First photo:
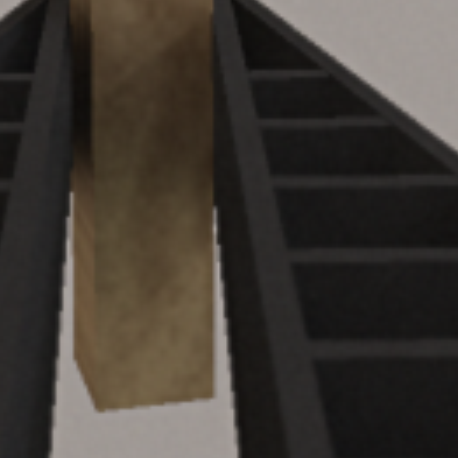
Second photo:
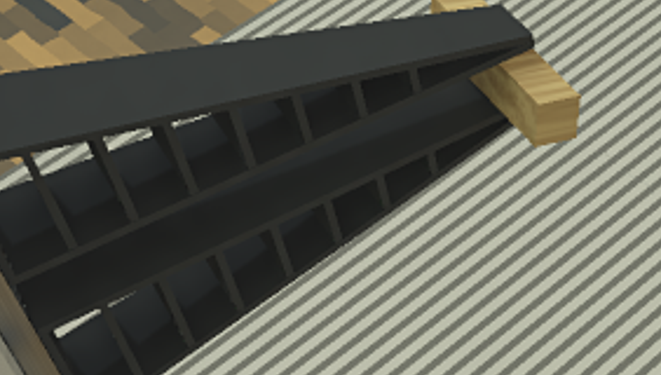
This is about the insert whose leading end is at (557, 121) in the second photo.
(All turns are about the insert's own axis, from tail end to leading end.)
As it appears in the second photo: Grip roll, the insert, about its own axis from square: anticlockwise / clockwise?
Clockwise
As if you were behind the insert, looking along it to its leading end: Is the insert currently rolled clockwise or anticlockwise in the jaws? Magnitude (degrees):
12° anticlockwise
